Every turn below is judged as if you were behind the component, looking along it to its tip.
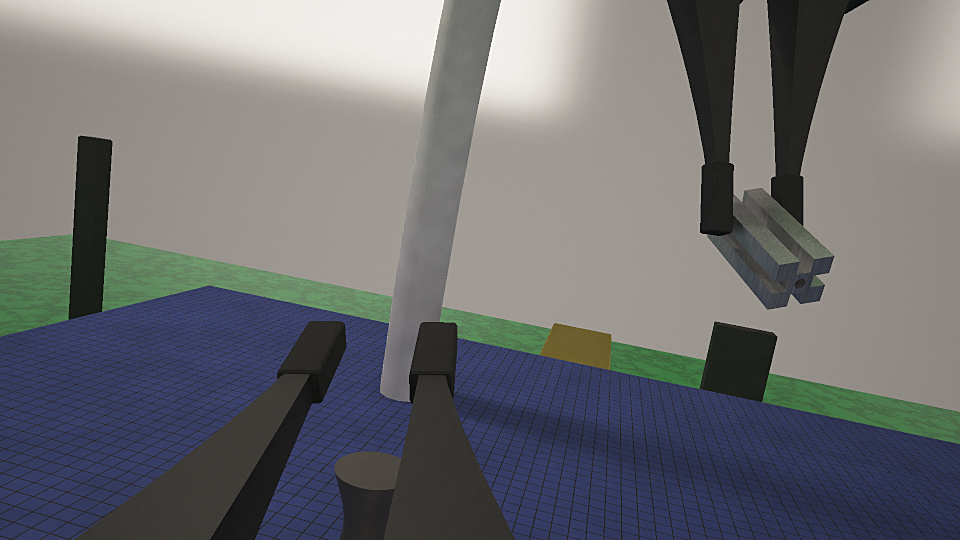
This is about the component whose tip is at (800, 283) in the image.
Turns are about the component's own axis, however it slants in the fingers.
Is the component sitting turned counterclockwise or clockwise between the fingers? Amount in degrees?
Clockwise, 18°
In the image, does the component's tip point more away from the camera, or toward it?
Toward
